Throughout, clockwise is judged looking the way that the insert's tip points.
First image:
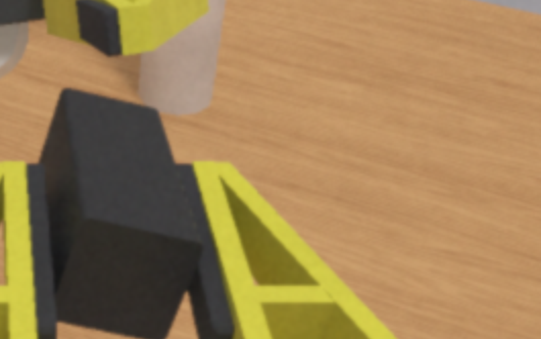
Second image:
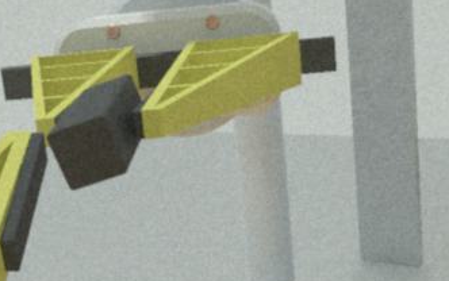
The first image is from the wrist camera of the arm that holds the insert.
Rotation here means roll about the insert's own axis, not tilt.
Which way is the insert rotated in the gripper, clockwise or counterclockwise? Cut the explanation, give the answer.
Clockwise
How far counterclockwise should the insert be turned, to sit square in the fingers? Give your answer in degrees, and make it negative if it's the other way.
+14.3
